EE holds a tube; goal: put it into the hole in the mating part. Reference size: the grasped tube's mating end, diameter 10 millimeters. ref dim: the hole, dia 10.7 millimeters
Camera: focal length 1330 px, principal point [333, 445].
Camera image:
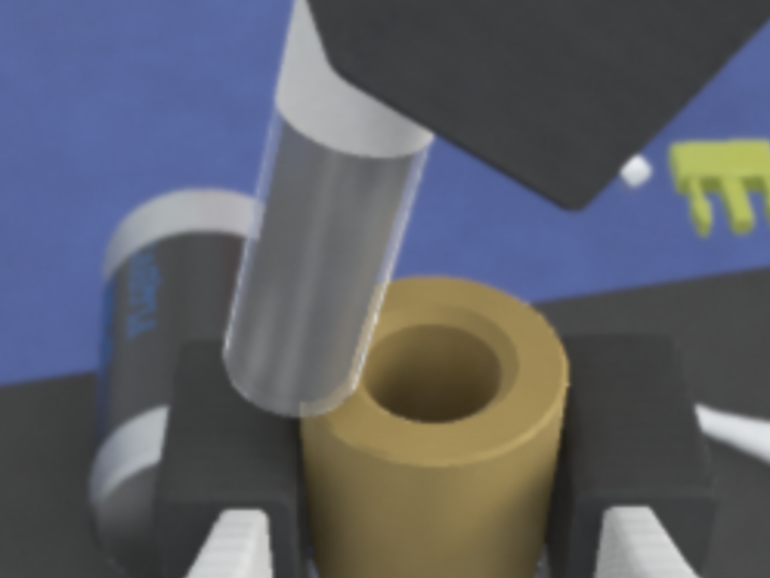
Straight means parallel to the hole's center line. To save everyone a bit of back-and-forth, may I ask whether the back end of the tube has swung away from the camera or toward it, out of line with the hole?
Away
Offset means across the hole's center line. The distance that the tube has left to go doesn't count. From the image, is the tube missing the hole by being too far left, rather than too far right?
Yes
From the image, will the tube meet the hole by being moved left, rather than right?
No
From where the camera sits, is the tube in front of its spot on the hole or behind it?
in front
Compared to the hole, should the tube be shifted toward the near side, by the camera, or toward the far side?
Toward the far side, 2.4 mm.
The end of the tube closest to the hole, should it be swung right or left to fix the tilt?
It should be swung right.
